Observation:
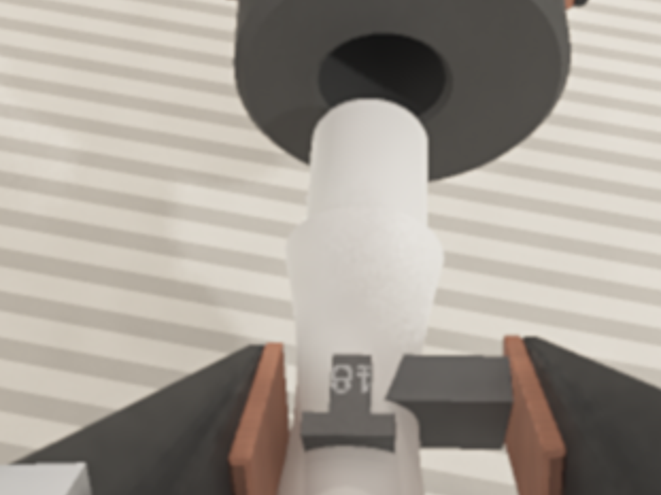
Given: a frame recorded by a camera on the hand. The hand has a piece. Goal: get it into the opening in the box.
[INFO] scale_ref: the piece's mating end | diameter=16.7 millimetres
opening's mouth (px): (382, 87)
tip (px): (370, 140)
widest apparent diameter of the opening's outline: 128 px
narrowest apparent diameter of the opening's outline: 91 px
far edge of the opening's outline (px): (382, 130)
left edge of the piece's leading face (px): (316, 139)
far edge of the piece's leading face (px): (371, 177)
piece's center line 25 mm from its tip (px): (363, 279)
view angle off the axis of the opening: 47.2°
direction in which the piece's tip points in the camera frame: [0.04, -0.86, 0.50]
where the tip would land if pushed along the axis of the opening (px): (369, 99)
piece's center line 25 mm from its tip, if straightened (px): (373, 288)

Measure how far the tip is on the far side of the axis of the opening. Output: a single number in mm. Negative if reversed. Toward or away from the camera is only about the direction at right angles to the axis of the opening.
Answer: 2.6

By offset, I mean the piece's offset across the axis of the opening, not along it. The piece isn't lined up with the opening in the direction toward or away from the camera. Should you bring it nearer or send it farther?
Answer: Nearer

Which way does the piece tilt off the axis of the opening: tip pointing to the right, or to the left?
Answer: right

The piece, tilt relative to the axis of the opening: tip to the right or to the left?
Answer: right

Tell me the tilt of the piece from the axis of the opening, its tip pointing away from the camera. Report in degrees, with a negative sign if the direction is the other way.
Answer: 4.8
